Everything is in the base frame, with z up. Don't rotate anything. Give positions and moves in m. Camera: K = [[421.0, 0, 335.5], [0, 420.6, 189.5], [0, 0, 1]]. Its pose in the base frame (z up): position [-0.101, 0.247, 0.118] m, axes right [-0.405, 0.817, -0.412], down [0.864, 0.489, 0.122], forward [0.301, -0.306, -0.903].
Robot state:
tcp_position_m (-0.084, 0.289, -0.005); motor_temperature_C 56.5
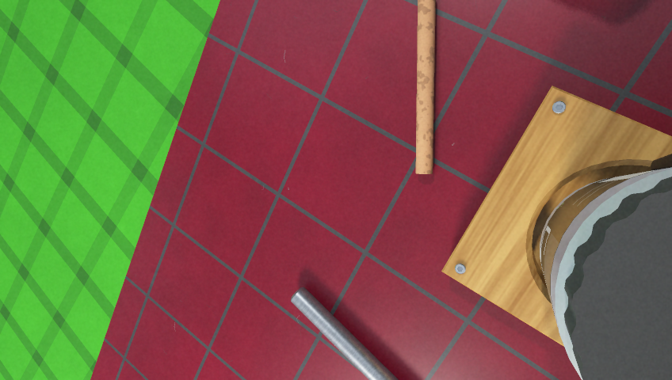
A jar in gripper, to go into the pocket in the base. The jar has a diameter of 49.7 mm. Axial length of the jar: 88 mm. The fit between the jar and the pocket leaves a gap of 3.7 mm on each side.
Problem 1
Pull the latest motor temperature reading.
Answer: 56.5 C
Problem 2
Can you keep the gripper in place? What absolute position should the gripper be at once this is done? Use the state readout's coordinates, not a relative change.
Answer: (-0.084, 0.289, -0.005)
